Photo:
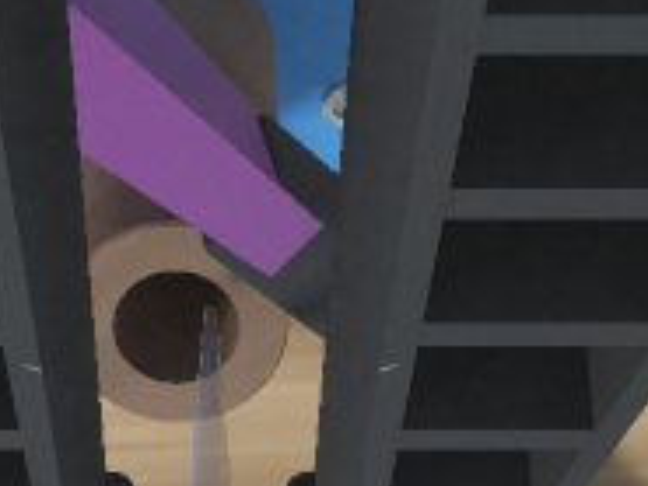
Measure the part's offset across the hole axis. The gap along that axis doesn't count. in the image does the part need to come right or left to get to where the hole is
left
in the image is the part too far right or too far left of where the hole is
too far right
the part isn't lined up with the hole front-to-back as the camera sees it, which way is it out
forward, toward the camera
